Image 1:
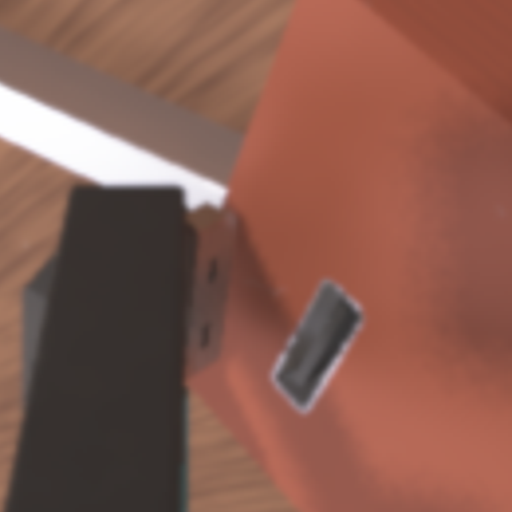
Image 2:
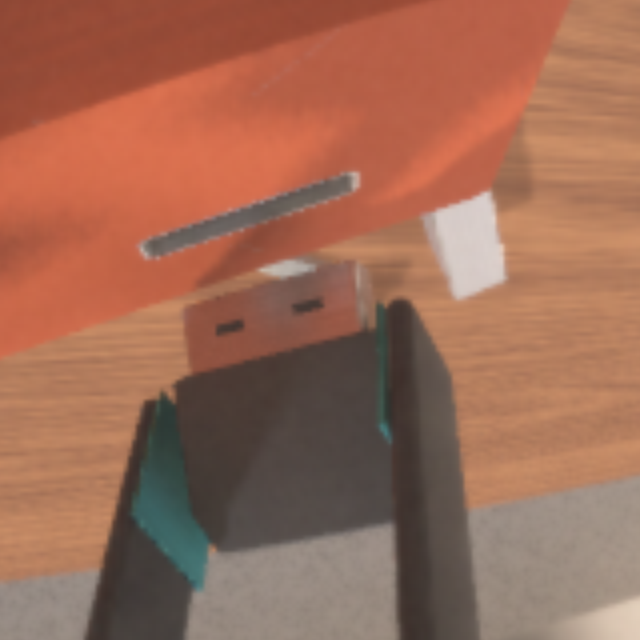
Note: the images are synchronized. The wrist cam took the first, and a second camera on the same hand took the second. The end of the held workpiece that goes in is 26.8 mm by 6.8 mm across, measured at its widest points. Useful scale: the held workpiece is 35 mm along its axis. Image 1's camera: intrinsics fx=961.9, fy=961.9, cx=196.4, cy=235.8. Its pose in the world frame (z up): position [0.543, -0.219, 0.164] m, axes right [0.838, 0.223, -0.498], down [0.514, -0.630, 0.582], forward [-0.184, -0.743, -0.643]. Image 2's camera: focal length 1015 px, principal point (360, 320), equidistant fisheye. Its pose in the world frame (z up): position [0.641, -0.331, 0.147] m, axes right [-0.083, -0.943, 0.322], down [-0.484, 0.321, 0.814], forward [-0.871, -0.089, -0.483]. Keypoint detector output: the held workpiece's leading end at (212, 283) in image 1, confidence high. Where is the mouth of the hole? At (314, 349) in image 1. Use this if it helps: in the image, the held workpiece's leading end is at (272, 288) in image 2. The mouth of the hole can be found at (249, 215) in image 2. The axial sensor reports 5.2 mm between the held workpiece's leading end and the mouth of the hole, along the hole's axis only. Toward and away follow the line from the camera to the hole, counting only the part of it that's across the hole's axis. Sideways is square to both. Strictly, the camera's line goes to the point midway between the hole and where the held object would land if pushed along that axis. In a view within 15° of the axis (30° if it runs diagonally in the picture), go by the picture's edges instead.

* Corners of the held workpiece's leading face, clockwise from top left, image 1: (203, 198), (239, 215), (220, 362), (189, 344)
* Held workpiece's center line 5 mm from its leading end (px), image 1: (191, 294)
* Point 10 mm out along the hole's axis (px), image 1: (269, 381)
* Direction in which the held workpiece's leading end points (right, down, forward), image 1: [0.65, -0.32, 0.69]
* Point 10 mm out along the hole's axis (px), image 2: (275, 289)
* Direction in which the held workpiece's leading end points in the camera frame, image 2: [-0.17, -0.95, 0.26]
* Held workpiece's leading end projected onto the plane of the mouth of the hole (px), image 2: (261, 254)
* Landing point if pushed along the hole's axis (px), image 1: (236, 269)

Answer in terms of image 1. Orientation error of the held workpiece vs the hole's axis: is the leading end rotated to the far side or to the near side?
Far side

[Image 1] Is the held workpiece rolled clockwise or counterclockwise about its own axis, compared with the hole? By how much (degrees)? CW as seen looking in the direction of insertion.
20° counterclockwise

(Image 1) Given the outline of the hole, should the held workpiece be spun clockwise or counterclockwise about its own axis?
Clockwise

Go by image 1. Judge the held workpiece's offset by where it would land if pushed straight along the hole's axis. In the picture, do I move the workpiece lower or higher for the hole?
Move it lower in the picture.

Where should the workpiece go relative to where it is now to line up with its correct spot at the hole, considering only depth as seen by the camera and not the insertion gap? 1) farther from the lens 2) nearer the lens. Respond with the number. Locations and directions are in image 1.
2

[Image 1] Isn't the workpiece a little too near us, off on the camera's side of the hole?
No
